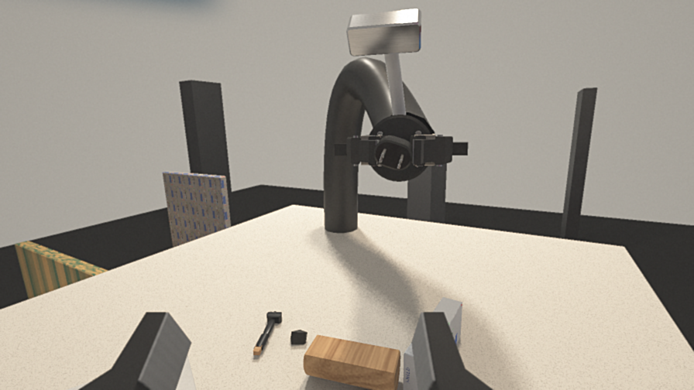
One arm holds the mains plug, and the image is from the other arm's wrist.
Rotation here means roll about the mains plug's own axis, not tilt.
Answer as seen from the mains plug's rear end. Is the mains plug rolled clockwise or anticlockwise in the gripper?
anticlockwise
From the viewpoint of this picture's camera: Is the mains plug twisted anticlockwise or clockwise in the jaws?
clockwise
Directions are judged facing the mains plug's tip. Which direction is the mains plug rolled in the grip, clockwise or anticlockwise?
clockwise
